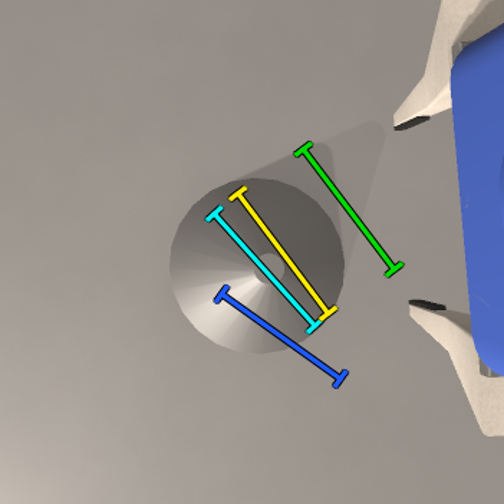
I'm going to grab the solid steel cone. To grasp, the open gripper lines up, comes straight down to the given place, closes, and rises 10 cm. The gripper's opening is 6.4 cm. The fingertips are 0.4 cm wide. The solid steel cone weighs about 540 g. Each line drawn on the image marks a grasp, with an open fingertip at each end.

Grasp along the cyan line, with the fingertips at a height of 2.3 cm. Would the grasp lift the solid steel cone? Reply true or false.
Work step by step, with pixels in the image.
Open fingertips: (214, 213) and (314, 325)
Way in: clear.
The fingers overlap it by 1.2 cm from their tips.
They meet a corner or a slope.
That's too steep for friction to hold.
Answer: false
